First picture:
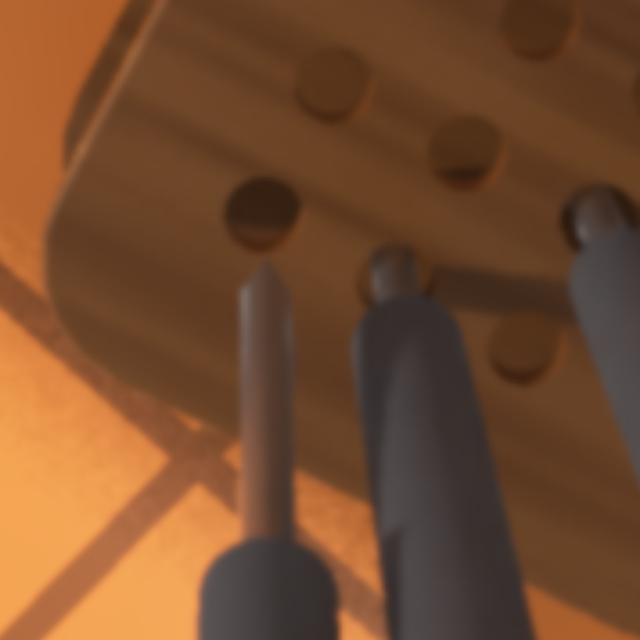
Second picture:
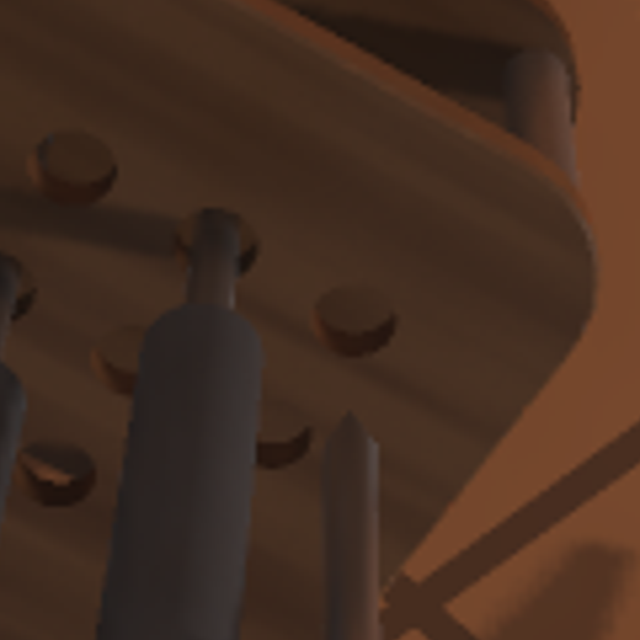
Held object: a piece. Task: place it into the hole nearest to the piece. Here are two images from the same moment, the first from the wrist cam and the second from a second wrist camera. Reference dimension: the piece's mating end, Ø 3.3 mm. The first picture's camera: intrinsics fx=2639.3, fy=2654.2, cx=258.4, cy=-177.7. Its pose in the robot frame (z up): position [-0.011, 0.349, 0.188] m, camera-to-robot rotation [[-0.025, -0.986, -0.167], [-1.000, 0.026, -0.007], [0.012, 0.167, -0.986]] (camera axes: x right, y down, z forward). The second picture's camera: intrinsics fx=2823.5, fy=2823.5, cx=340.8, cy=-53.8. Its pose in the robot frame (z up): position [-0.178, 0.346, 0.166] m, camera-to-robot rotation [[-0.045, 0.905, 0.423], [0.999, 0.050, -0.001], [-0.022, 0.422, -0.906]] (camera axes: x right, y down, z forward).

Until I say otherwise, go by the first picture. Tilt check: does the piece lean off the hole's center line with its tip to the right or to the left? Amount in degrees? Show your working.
Tip at (266, 263)
30 mm back along its center line: (267, 495)
If it were straight, that would be at (274, 432)
The difference has a component of 9.0 px to the left
At about 16.96 px/mm, that's 9.0 / 16.96 = 0.5 mm
Its rear end leans asin(0.5 / 30) = 1° that way, so its tip points to the right
So: 1° right

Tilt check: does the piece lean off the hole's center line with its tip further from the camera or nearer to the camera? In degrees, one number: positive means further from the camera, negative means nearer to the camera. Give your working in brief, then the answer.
Tip at (266, 263)
30 mm back along its center line: (267, 495)
If it were straight, that would be at (274, 432)
The difference has a component of 64.7 px further from the camera
At about 16.13 px/mm, that's 64.7 / 16.13 = 4.0 mm
Its rear end leans asin(4.0 / 30) = 8° that way, so its tip points nearer to the camera
So: -8
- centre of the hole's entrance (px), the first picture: (263, 215)
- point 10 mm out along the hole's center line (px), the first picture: (265, 259)
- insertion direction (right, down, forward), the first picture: [-0.01, -0.17, 0.99]
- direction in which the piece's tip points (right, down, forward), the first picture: [0.00, -0.30, 0.95]
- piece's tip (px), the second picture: (349, 415)
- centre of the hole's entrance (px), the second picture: (354, 320)
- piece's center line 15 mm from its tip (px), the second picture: (350, 528)
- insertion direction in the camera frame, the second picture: [0.02, -0.42, 0.91]
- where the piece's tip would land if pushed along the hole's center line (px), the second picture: (352, 322)
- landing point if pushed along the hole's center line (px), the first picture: (264, 213)
